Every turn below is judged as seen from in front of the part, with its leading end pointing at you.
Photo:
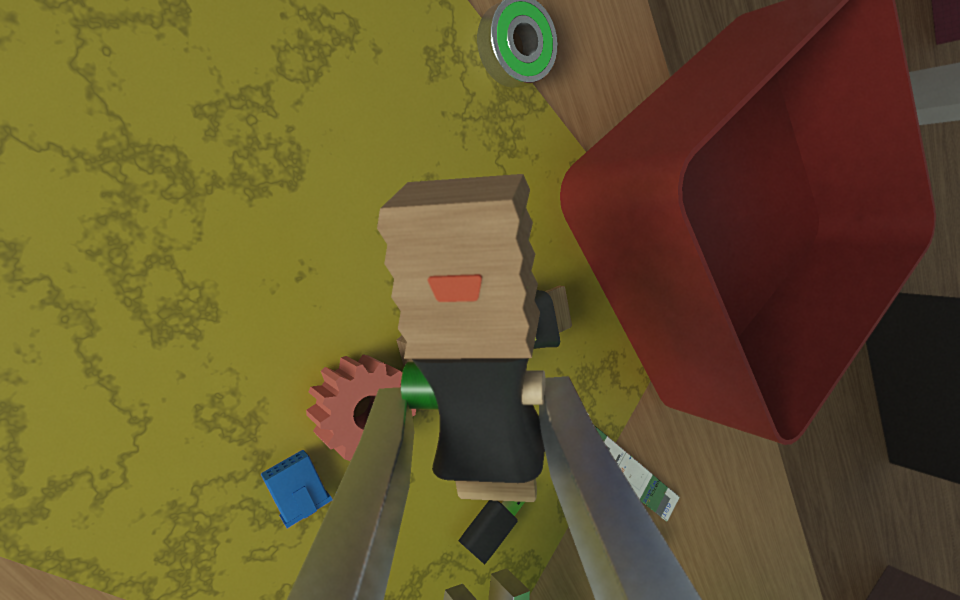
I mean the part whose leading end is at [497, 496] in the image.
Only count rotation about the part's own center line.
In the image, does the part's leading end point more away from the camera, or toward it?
away
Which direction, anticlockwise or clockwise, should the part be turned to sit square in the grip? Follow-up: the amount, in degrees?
13 degrees clockwise
